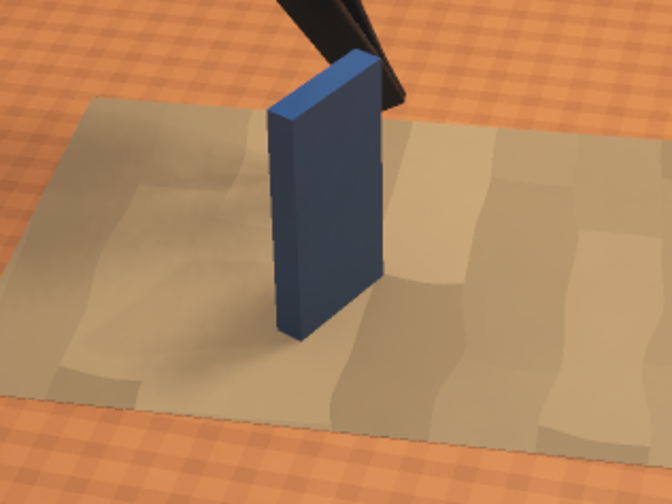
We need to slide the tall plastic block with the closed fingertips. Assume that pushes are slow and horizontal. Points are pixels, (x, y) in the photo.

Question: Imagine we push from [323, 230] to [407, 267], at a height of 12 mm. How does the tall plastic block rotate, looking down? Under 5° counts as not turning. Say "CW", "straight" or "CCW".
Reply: CW
